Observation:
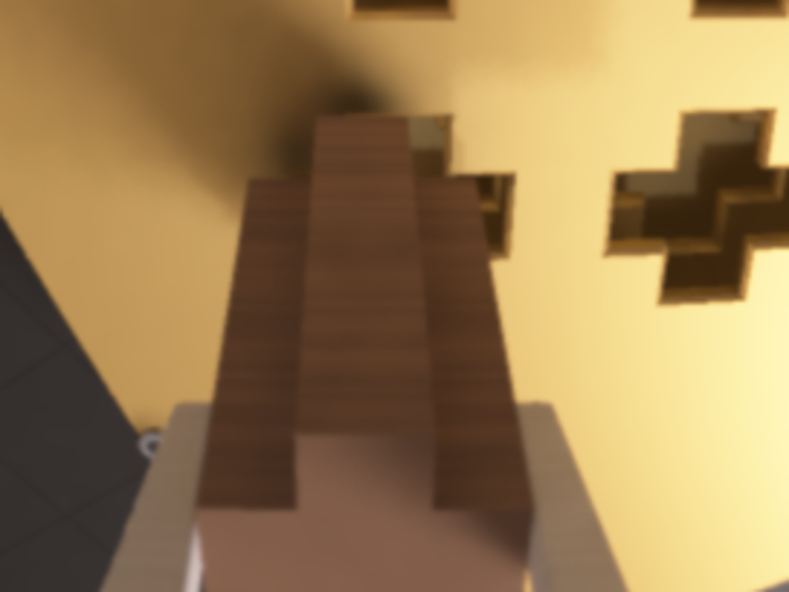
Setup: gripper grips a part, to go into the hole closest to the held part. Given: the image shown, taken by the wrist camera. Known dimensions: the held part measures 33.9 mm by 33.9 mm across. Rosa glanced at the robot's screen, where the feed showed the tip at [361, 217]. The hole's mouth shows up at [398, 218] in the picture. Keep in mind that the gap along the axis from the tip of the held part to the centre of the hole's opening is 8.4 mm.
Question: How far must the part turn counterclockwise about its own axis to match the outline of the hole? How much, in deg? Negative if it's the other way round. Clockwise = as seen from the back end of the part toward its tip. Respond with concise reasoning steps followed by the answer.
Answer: Across its tip, its midline runs from [249, 216] to [473, 216]
Matched to the hole, that would run from [249, 216] to [473, 216]
So it's rolled about 0°
Final answer: 0
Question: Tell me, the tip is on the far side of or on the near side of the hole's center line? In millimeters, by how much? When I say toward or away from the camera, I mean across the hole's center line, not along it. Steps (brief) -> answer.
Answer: Tip at [361, 217], hole at [398, 218]
Gap along the axis ≈ 8.4 mm
Pushed straight in, it lands at [361, 190]
Its miss has a component of 29.0 px to the near side
Scale that way ≈ 5.47 px/mm
Offset = 29.0 / 5.47 = 5.3 mm
Final answer: near side, 5.3 mm
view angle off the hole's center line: 30 degrees
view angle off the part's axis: 30 degrees
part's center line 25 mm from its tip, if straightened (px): [363, 309]
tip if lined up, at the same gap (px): [399, 245]
